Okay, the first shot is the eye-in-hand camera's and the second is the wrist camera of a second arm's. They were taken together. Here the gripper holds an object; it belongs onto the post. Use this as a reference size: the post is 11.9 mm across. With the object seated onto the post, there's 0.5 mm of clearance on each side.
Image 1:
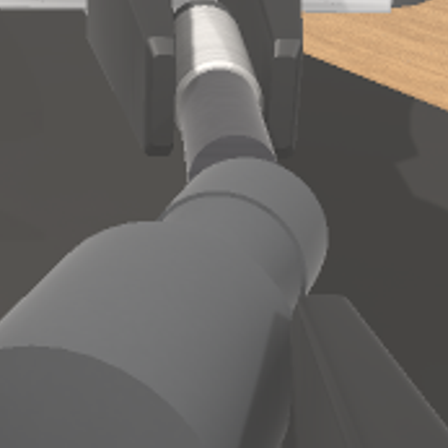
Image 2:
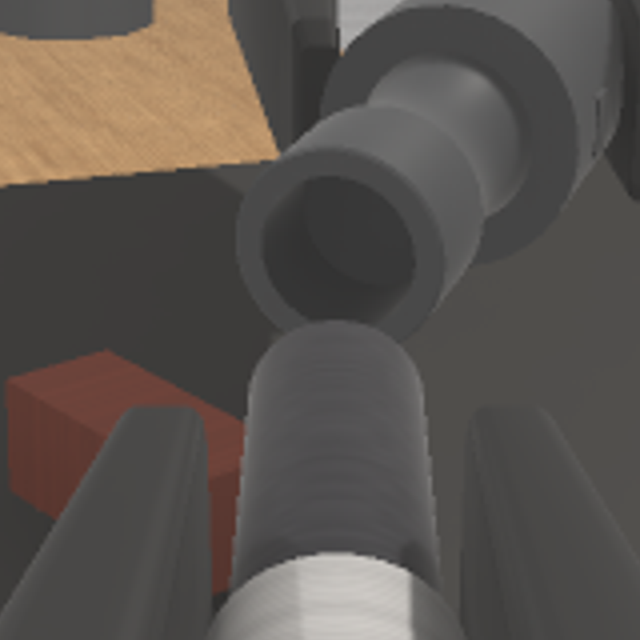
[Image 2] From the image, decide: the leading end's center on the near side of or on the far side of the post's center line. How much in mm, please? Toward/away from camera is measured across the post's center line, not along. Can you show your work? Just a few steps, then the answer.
Image 2: leading end at (337, 254), post at (336, 400)
Image 1: leading end at (250, 232), post at (234, 179)
Let g be the gap along the axis, d the offset away from image 2's camera, and s the offset to the right in image 2
s ≈ 0.1 mm
In image 2 it looks 11.5 mm out along the axis: 0.43 g - 0.91 d = 11.5
In image 1 it looks 6.2 mm out along the axis: 0.35 g + 0.9 d - 0.25 s = 6.2
Solving: g = 22.7 mm, d = -1.9 mm
Answer: near side, 1.9 mm
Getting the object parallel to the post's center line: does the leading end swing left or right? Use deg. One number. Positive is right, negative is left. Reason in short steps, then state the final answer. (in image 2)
Leading end at (337, 254)
50 mm back along its center line: (497, 85)
If it were straight, that would be at (337, 81)
The difference has a component of 159.7 px right
At about 9.8 px/mm, that's 159.7 / 9.8 = 16.3 mm
Its back end leans asin(16.3 / 50) = 19° that way, so its leading end points left
Answer: +19
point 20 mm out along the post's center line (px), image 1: (247, 238)
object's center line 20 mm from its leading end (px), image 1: (200, 303)
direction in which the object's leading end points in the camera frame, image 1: [0.35, -0.39, 0.85]
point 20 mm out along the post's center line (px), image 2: (336, 291)
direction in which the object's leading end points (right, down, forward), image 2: [-0.33, 0.43, -0.84]
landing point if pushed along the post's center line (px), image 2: (337, 374)
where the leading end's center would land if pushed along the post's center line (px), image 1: (234, 164)
